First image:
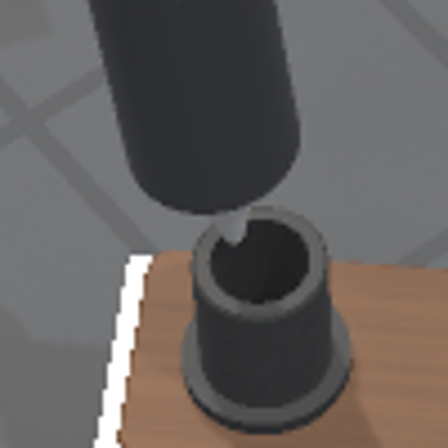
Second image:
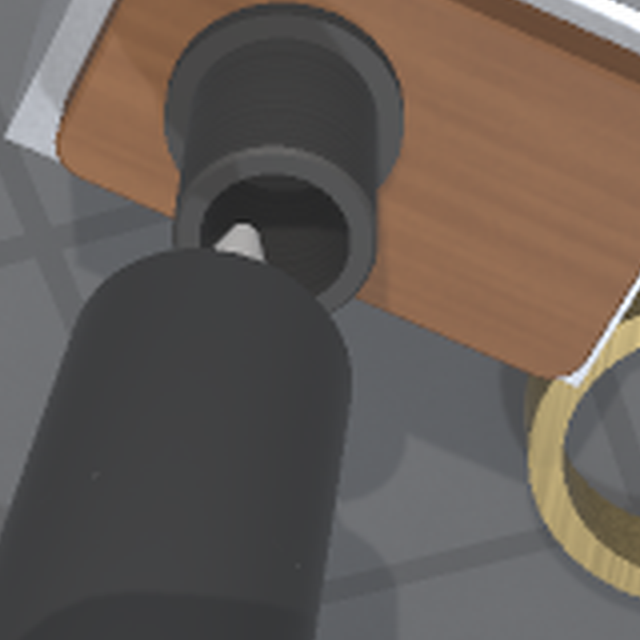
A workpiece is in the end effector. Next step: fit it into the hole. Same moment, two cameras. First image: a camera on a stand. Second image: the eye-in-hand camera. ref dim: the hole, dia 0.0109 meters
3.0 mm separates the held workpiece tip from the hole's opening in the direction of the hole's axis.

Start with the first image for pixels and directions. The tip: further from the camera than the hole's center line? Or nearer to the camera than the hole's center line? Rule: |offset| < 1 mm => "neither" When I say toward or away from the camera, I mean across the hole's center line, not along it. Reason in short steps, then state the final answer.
The first image: tip at [234, 235], hole at [259, 261]
The second image: tip at [243, 236], hole at [274, 240]
Let g be the gap along the axis, d the offset away from the first image's camera, and s the offset to the right in the first image
s ≈ -2.5 mm
In the first image it looks 2.9 mm out along the axis: 0.57 g + 0.82 d = 2.9
In the second image it looks -0.1 mm out along the axis: 0.52 g - 0.84 d + 0.16 s = -0.1
Solving: g = 3.0 mm, d = 1.5 mm
=> Further

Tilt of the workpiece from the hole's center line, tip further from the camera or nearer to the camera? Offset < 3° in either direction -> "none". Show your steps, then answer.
Tip at [234, 235]
30 mm back along its center line: [197, 68]
If it were straight, that would be at [221, 66]
The difference has a component of 0.0 px further from the camera
At about 7.85 px/mm, that's 0.0 / 7.85 = 0.0 mm
Its back end leans asin(0.0 / 30) = 0° that way
=> none
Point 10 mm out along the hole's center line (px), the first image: [255, 207]
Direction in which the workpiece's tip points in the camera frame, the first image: [0.07, 0.69, 0.72]
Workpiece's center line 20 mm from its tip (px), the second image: [203, 399]
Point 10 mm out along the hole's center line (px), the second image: [269, 319]
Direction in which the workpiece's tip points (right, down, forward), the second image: [0.14, -0.32, 0.94]
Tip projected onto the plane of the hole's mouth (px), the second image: [246, 214]
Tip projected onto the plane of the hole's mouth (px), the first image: [235, 251]
